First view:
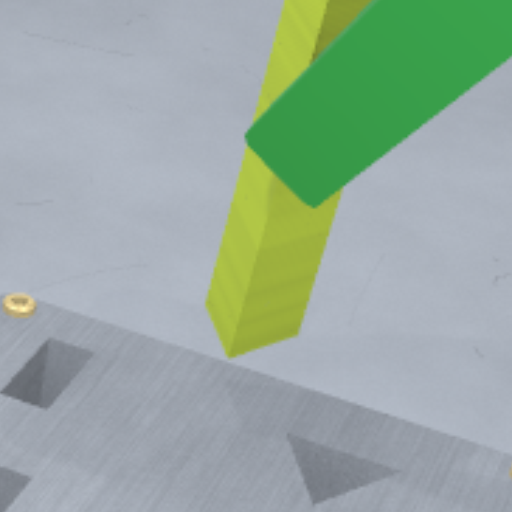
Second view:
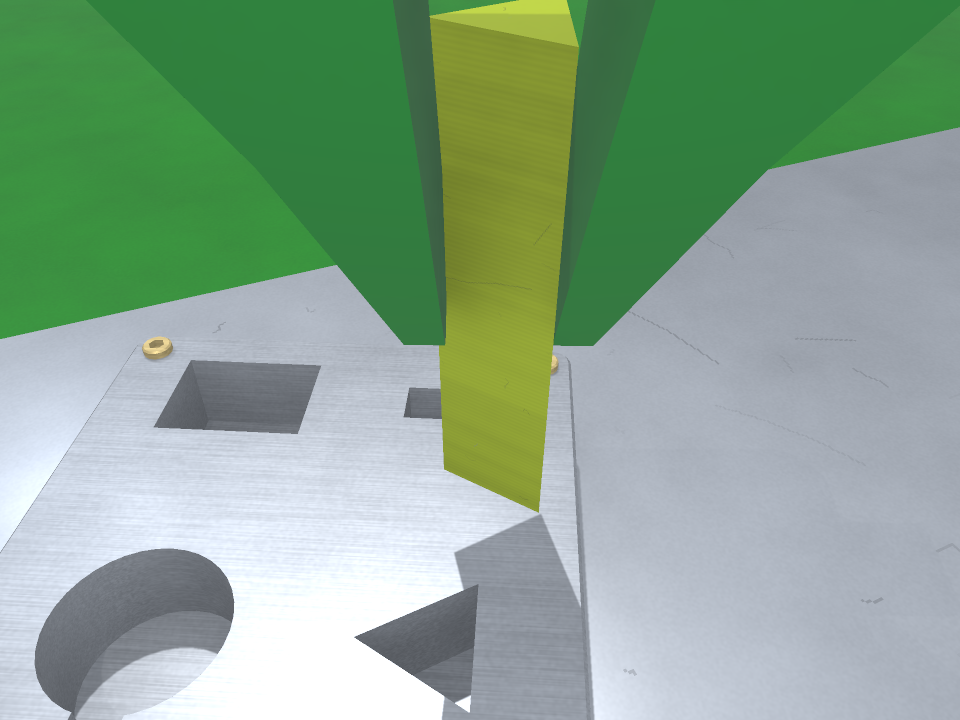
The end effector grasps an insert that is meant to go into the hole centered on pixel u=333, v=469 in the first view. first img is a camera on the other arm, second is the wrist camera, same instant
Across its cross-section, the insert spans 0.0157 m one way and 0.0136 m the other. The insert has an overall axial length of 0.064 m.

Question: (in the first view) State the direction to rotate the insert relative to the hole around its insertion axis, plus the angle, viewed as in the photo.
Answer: clockwise, 3°
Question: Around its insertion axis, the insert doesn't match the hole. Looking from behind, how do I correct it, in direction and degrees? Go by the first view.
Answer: Clockwise by 3°
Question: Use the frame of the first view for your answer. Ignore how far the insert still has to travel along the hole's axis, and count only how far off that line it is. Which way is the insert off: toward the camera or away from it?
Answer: Away from the camera, 12 mm.
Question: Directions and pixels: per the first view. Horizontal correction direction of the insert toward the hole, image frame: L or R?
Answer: R
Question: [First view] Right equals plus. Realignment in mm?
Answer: 19 mm
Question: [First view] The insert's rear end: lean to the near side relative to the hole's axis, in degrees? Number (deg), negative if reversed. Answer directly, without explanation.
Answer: 0
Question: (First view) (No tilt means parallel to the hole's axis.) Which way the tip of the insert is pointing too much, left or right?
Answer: It points too much to the left.
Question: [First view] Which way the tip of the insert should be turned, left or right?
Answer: It should be turned to the right.
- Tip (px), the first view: x=243, y=332
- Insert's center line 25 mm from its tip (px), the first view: x=284, y=189
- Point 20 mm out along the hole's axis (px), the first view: x=365, y=359
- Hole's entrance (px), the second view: x=433, y=641
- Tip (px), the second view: x=505, y=469
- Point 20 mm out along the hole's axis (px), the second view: x=428, y=551
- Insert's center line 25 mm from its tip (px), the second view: x=510, y=339
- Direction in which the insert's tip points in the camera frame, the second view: [0.00, 0.75, 0.66]
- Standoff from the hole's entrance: 13 mm
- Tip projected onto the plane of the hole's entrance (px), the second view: x=503, y=525
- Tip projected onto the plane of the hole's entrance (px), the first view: x=227, y=401
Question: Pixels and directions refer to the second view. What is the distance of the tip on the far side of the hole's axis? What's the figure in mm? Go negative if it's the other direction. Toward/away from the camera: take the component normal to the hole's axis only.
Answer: 20
